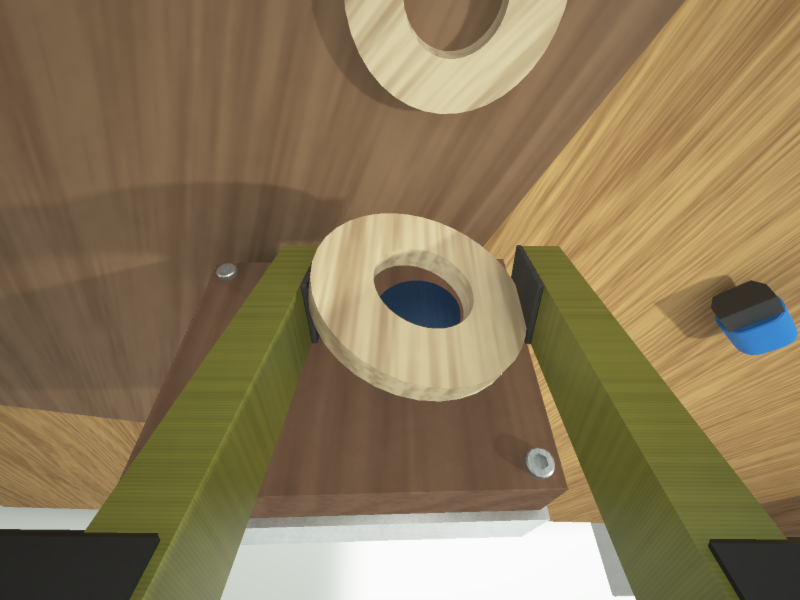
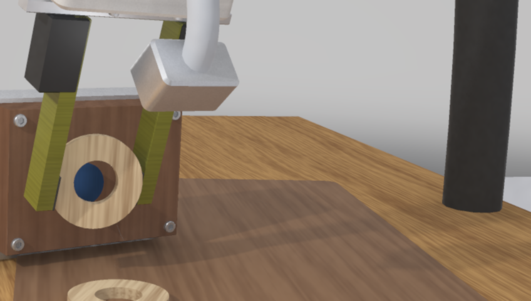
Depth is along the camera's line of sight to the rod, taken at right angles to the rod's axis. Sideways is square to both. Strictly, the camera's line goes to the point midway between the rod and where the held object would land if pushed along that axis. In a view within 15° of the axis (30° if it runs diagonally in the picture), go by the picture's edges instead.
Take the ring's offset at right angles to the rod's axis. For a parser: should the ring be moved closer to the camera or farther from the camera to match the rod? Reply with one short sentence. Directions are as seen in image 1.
It should be moved farther from the camera.
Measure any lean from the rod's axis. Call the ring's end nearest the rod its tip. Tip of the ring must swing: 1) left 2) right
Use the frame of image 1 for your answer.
2
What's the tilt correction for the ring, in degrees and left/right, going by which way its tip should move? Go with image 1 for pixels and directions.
16.1° right
